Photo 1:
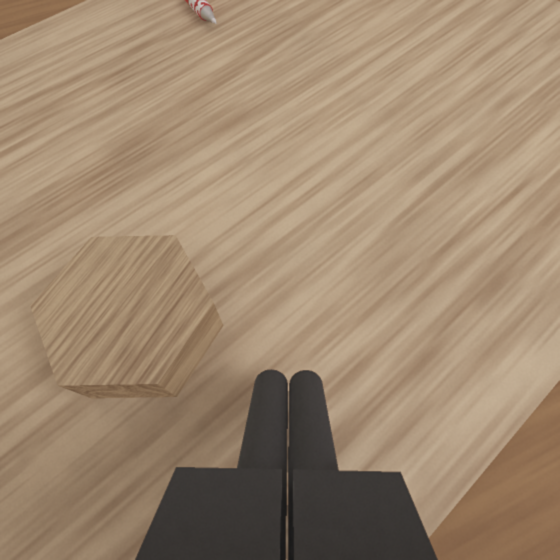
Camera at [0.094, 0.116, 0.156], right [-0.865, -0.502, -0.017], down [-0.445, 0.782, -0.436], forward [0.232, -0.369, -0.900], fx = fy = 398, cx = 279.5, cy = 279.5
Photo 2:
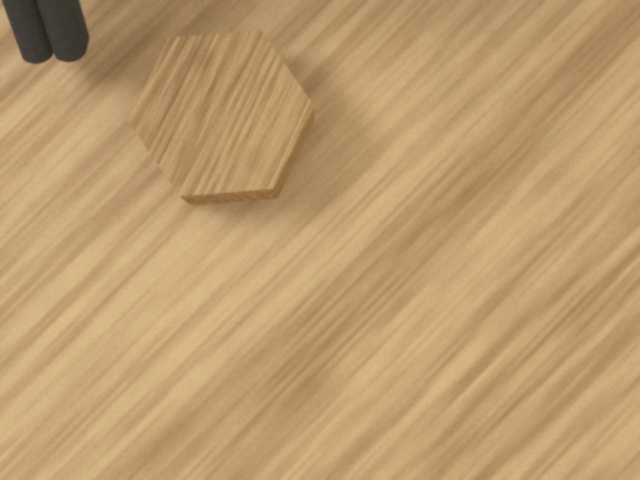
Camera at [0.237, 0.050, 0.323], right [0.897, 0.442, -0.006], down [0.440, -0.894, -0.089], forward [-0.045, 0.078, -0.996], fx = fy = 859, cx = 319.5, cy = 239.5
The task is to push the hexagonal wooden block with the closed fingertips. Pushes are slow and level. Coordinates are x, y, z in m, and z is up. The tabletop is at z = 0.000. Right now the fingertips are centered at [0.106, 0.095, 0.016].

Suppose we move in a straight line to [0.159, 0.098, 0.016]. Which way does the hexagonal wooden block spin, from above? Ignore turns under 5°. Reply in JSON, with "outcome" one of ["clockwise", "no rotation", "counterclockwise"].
{"outcome": "no rotation"}
